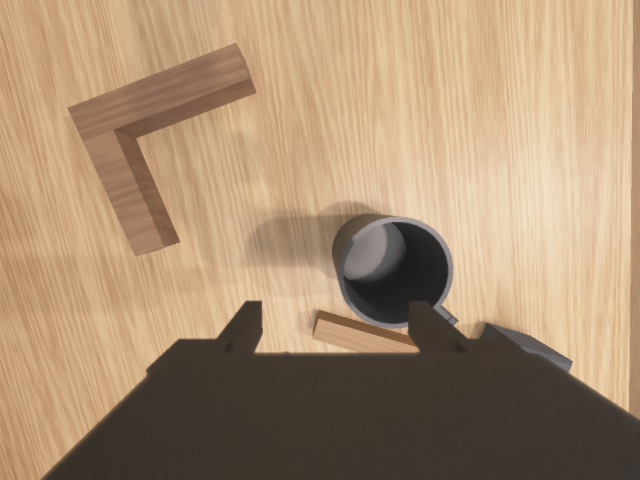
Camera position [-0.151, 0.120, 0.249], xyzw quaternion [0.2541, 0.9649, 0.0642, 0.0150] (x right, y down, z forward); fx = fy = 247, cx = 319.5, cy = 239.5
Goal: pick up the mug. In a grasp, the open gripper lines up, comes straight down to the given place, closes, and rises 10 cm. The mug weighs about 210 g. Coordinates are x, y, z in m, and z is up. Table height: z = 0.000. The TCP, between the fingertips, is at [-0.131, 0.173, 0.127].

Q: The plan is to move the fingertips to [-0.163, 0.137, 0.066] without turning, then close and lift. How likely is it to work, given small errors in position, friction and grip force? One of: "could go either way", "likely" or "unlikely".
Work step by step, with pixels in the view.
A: Open fingertips: [292, 220] and [394, 220]
Their height above the table: 0.066 m
Way in: a finger hits the mug at [409, 217].
Answer: unlikely

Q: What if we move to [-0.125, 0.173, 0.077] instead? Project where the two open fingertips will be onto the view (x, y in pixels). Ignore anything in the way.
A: [271, 290] and [376, 290]

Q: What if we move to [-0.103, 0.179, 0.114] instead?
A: [231, 337] and [362, 337]

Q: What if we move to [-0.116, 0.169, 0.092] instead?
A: [251, 298] and [365, 298]

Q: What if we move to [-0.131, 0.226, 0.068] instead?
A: [314, 339] and [411, 339]
